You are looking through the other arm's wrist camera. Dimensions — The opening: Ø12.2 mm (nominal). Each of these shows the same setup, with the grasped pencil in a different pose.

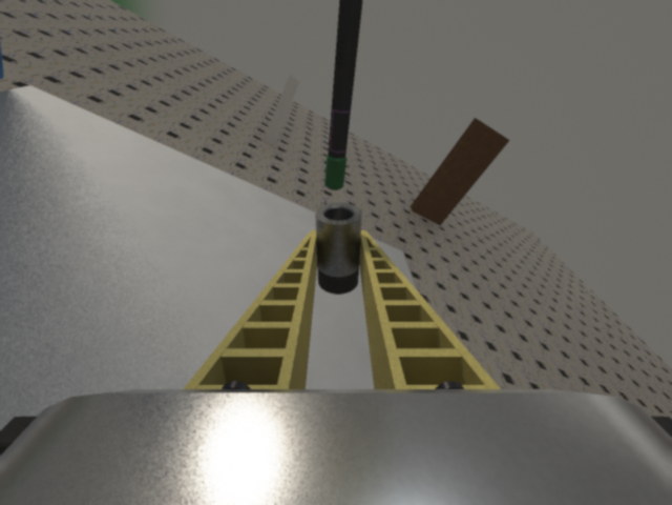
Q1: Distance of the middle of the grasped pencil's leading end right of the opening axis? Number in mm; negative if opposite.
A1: -2.0
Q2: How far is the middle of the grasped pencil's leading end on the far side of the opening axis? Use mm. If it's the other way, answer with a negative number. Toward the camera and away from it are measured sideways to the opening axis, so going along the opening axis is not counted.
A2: +7.4
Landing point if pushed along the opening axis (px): (334, 205)

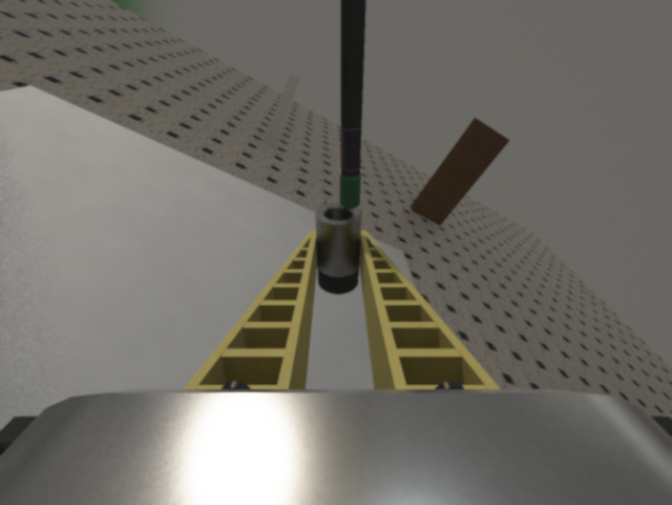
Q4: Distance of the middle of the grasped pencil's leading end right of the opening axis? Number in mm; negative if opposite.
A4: +4.7
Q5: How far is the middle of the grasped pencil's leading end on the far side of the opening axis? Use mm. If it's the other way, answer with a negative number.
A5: -2.0
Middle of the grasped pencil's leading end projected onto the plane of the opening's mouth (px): (349, 215)

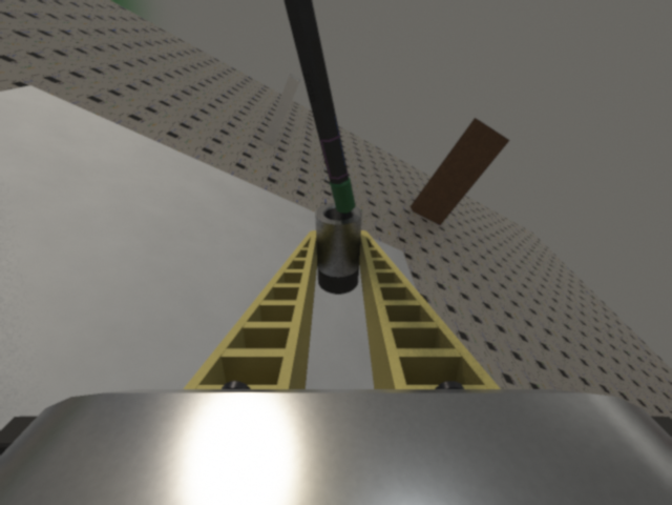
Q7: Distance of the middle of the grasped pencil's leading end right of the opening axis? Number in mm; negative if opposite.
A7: +3.2
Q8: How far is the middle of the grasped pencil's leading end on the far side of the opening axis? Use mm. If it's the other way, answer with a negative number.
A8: -1.2
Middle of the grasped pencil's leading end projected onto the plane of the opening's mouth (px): (346, 214)

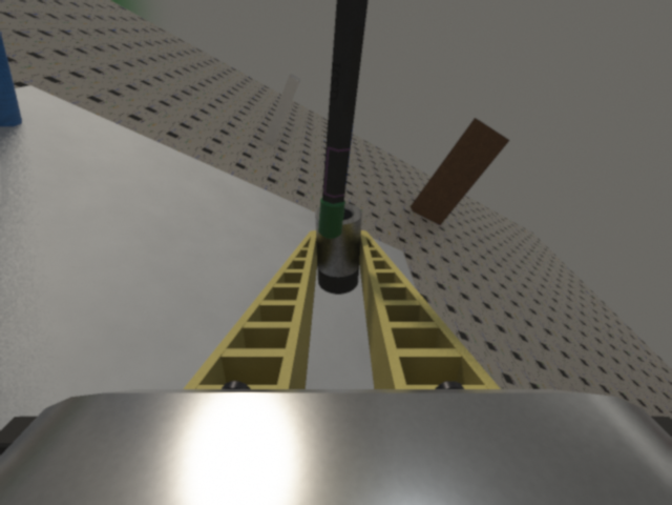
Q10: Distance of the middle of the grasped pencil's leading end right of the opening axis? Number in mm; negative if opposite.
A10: -3.4
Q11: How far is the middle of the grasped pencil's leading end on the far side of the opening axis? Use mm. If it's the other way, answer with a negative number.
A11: -24.2
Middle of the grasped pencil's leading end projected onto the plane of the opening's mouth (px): (329, 244)

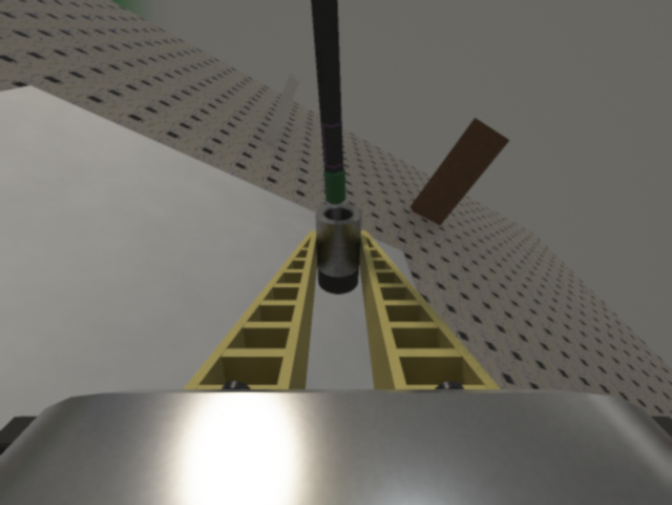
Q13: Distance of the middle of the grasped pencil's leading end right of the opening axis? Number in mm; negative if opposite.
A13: -1.1
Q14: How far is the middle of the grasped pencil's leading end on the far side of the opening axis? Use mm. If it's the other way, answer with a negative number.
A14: -2.7
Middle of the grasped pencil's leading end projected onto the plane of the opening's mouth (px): (335, 215)

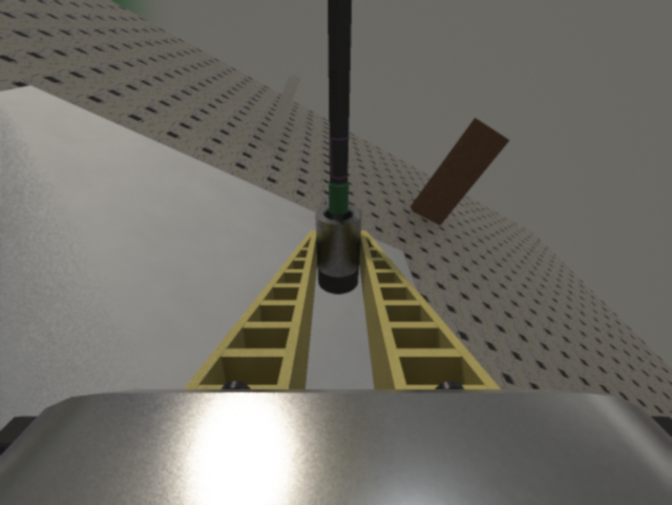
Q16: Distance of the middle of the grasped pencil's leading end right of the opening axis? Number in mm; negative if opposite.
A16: 0.0
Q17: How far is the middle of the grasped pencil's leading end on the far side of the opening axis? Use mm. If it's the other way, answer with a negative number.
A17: 0.0
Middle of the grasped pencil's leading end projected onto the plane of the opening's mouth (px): (338, 212)

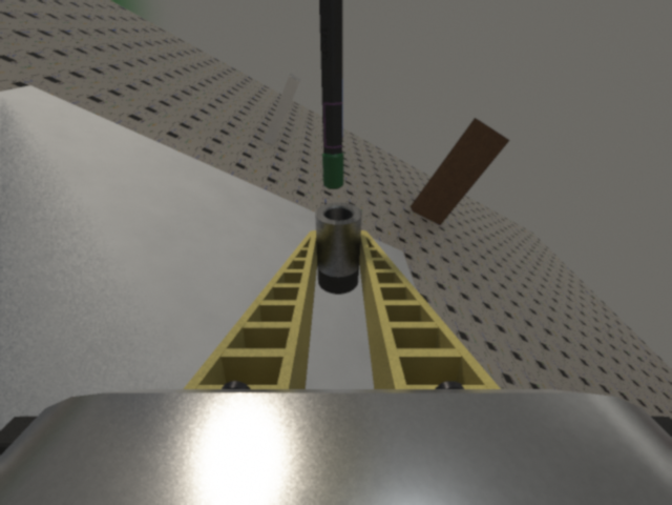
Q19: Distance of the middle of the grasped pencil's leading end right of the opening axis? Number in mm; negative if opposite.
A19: -2.1
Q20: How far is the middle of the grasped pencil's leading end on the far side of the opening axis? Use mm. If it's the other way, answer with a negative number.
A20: +0.8
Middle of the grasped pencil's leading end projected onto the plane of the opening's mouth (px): (333, 212)

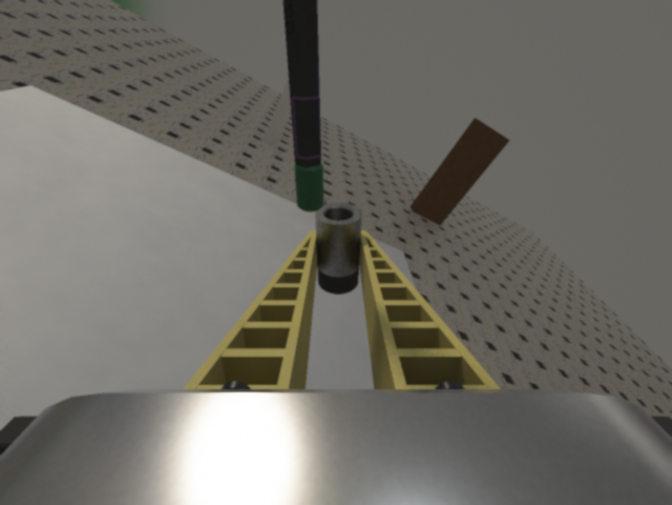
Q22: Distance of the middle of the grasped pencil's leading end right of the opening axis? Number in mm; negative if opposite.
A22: -9.9
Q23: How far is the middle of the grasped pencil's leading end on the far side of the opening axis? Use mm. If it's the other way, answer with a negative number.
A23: -31.6
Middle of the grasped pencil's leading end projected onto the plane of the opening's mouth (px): (313, 256)
